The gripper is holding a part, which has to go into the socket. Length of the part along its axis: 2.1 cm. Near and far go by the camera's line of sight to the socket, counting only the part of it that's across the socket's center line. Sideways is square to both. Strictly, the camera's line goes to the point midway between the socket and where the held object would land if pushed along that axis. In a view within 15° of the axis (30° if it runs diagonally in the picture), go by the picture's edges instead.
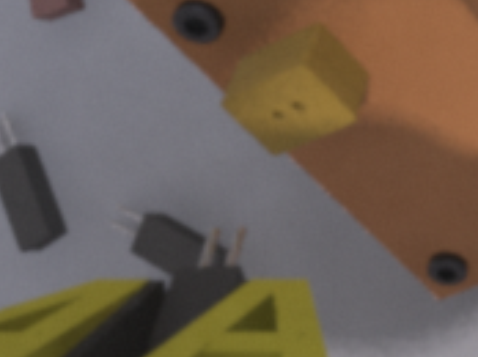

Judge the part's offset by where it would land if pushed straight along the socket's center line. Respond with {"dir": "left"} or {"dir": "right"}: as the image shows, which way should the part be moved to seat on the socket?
{"dir": "right"}
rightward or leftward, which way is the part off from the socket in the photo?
leftward
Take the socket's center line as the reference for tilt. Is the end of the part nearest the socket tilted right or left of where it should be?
left
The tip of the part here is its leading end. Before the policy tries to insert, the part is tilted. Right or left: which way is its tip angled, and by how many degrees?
Left, 3 degrees
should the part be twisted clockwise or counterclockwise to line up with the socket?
counterclockwise
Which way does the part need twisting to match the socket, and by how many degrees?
Counterclockwise, 27°
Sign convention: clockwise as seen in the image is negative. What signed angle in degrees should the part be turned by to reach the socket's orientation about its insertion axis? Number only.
27
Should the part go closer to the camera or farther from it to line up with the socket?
Closer
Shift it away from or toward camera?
Toward
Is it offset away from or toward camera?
Away
